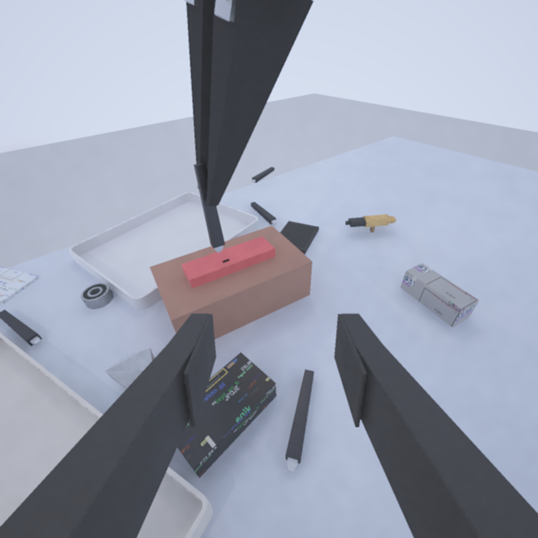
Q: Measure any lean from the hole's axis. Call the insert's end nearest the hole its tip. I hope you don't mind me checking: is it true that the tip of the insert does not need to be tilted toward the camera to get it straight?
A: Yes
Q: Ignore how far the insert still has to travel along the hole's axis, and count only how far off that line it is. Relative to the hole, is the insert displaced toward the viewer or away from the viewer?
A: Toward the viewer
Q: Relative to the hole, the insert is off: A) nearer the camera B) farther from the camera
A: A
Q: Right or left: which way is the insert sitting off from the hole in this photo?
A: left
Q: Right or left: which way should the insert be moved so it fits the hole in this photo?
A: right
